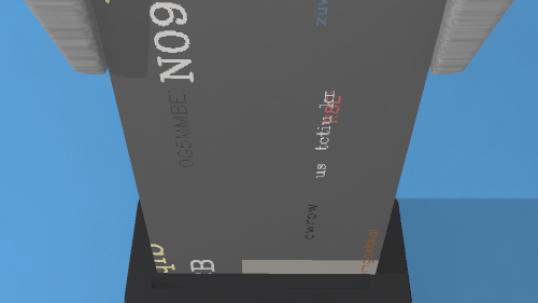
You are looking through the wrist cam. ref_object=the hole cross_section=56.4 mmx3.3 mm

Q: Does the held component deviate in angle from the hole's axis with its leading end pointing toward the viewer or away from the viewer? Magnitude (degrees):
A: 0 degrees
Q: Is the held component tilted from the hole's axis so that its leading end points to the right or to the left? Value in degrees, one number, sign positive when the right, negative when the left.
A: 0
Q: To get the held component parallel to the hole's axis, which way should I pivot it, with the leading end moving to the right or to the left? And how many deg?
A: 0 degrees
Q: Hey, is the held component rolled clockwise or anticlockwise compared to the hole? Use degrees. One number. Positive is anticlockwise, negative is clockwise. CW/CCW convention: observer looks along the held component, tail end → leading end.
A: 0
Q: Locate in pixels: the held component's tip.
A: x=266, y=272
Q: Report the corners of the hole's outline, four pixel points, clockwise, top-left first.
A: x=152, y=277, x=372, y=278, x=373, y=288, x=150, y=288
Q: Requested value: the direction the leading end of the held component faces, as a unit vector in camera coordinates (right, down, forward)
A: [-0.01, 0.52, 0.85]
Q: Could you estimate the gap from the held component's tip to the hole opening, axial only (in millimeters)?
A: 5 mm
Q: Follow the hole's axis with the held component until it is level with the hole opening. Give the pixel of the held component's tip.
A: x=266, y=283
